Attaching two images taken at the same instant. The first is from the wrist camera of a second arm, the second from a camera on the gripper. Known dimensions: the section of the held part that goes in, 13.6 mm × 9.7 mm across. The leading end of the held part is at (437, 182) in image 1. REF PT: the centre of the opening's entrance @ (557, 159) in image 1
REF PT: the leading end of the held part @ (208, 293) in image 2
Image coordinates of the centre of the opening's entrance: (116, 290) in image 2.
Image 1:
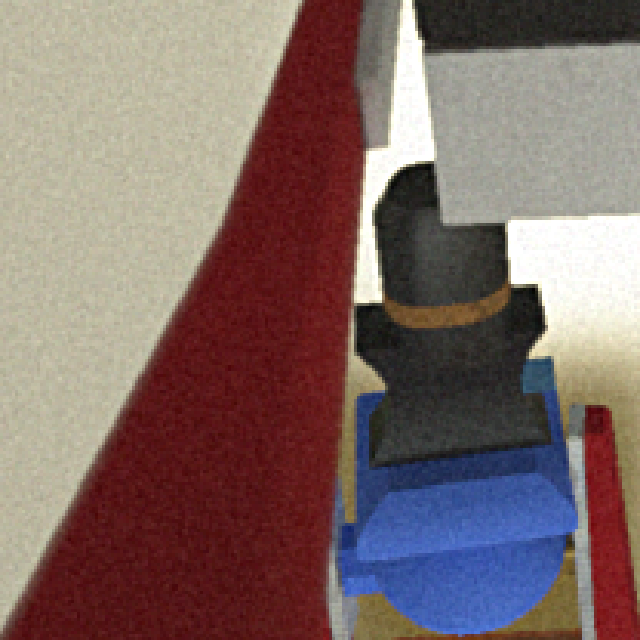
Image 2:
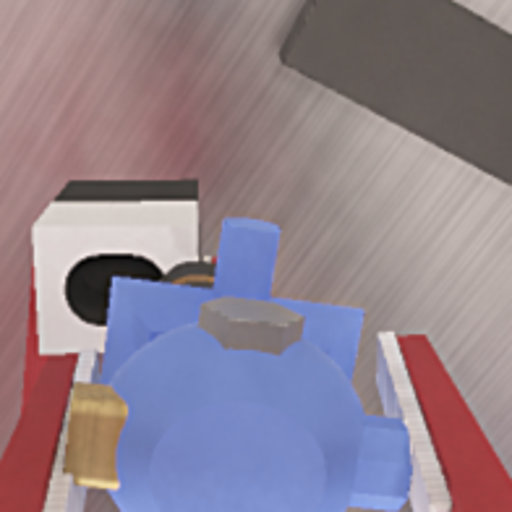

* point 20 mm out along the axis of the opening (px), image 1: (570, 308)
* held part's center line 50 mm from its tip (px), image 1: (466, 514)
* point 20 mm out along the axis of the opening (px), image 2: (103, 331)
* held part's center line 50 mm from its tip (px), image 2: (230, 426)
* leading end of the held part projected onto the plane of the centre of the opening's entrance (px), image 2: (208, 289)
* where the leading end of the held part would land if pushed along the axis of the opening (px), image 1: (434, 164)

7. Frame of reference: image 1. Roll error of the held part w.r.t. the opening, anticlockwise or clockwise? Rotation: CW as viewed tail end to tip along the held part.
clockwise

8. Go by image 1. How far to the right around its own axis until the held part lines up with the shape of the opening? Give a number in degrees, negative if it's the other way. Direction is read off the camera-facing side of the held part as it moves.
-9

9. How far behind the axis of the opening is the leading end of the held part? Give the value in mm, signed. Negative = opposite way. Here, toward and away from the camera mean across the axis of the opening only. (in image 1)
1.6

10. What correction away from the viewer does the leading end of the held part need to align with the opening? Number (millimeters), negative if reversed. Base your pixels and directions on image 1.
-1.6

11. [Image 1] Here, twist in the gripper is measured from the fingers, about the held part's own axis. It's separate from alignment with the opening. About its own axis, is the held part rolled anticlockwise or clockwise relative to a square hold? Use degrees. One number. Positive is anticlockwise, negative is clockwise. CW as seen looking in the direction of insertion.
-11

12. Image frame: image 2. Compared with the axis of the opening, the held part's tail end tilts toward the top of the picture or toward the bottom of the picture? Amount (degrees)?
0°
